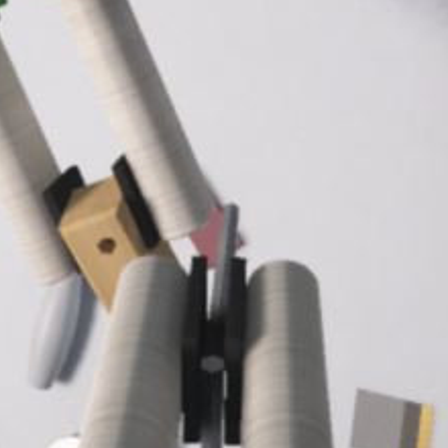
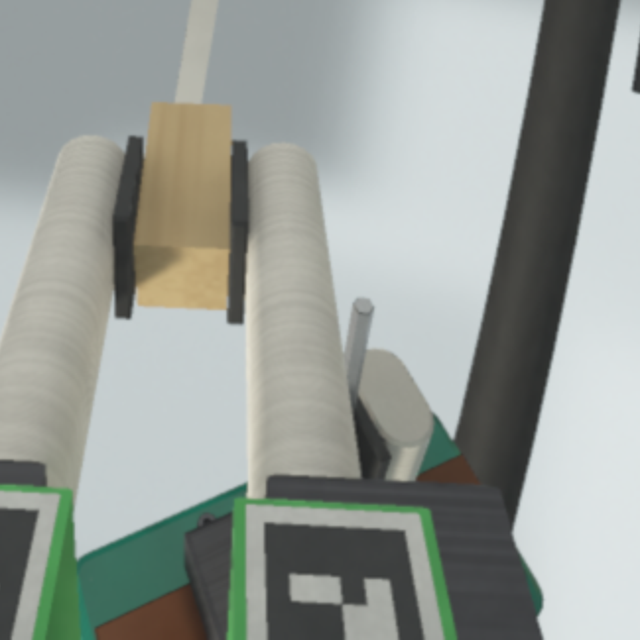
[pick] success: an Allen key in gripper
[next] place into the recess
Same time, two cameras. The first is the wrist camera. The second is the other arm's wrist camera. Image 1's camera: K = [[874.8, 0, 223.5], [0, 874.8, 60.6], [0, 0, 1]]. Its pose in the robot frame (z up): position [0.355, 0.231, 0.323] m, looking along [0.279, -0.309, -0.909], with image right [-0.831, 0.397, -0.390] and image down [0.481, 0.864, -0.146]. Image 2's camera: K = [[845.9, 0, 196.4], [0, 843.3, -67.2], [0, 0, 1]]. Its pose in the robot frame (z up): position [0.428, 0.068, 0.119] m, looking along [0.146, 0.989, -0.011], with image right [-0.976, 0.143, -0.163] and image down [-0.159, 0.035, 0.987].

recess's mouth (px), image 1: (107, 246)
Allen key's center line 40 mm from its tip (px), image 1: (215, 348)
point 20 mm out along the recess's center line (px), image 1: (88, 311)

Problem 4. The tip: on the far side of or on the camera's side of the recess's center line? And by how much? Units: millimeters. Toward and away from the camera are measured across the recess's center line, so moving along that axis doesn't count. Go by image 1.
camera's side, 16 mm

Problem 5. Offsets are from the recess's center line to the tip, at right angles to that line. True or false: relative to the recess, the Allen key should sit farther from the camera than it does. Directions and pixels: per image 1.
True
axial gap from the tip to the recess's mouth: 5 mm
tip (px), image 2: (363, 305)
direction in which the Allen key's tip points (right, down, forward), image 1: [0.06, -0.33, 0.94]
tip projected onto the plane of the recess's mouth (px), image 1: (232, 195)
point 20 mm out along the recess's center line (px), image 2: (191, 341)
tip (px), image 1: (231, 210)
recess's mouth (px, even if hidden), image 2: (191, 271)

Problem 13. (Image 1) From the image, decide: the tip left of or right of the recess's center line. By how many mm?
right, 22 mm

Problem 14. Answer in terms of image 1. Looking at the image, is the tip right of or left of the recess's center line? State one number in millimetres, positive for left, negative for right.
-22

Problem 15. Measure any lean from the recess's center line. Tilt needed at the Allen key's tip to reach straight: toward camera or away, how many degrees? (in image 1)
Toward, 2°

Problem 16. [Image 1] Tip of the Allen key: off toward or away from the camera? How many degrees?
Away, 2°
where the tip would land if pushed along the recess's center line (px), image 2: (367, 286)
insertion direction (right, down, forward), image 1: [0.05, -0.37, 0.93]

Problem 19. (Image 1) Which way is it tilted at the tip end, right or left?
right

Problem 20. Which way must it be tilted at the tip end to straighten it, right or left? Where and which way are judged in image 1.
left
